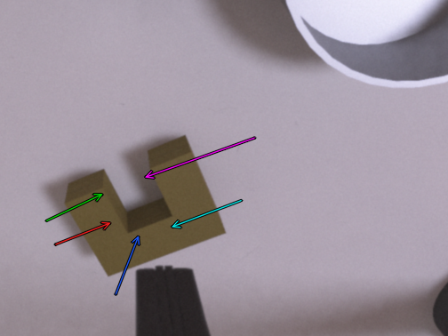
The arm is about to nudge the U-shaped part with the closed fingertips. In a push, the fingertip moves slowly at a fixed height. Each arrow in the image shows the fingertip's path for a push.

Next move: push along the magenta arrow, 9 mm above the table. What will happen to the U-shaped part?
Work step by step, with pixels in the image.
The push goes from (254, 137) to (146, 176).
In the image, it goes mostly left.
The center of mass is at (147, 212).
The push's line passes above the center of mass.
Pushing left, above the center of mass, turns it counterclockwise.
Answer: It slides, and turns counterclockwise by about 25° (seen from above).
